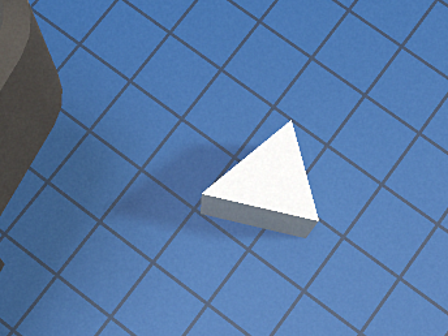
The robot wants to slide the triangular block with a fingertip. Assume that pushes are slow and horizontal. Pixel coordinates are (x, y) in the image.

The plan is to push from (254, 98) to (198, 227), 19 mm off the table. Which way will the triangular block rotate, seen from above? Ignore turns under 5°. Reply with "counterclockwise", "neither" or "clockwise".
counterclockwise
